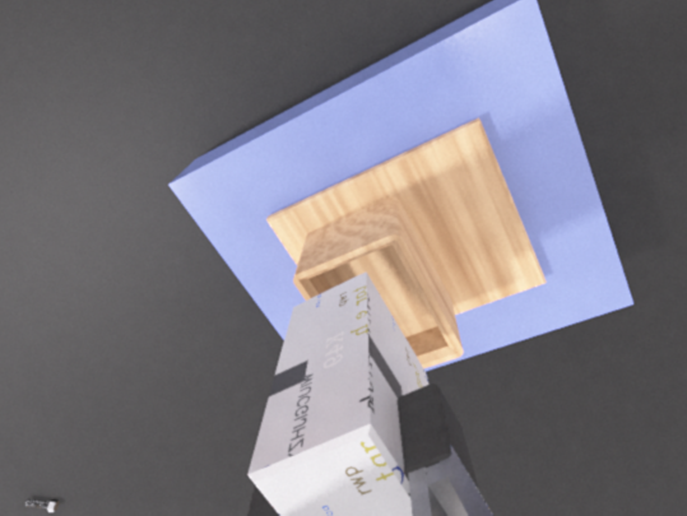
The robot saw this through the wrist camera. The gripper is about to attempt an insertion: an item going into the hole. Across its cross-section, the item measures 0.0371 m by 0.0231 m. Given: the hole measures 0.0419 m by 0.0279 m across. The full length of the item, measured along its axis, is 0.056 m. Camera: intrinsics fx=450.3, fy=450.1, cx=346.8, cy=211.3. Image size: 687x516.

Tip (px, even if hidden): (361, 338)
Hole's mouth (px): (380, 317)
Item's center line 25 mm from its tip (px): (361, 400)
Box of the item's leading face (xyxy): [298, 274, 421, 396]
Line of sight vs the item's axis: 34°
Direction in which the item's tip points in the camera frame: [0.03, -0.32, 0.95]
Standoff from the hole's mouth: 10.0 mm
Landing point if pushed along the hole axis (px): (362, 315)
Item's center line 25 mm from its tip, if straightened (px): (357, 412)
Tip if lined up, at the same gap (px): (380, 340)
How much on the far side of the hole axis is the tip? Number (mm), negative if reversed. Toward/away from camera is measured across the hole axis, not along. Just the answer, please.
-0.3
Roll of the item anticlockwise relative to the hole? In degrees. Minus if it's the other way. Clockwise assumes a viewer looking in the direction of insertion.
1
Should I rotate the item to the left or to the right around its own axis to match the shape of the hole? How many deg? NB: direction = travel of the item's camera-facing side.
1° right
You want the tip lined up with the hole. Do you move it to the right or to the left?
Right
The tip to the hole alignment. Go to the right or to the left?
Right
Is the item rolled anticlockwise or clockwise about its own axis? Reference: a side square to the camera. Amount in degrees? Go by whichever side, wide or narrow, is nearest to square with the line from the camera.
28° anticlockwise
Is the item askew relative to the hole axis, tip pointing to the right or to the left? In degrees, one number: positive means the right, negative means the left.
-2
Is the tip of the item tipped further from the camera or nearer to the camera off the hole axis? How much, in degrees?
8° further
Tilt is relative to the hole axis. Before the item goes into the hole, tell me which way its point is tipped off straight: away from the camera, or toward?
Away
